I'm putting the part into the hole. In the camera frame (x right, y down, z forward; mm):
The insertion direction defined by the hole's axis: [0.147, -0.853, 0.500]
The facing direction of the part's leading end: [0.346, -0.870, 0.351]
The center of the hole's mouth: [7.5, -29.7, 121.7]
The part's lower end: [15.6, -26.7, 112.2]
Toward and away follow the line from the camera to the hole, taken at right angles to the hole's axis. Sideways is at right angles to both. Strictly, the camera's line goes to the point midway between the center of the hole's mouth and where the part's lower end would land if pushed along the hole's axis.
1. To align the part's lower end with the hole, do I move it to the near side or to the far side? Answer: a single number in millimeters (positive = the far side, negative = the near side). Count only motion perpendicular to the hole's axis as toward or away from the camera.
7
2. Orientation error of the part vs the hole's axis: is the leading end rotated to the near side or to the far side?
near side
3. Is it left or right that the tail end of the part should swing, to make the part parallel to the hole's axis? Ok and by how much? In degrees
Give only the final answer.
12° right
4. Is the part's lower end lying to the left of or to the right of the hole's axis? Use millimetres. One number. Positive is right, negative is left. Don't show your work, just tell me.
9
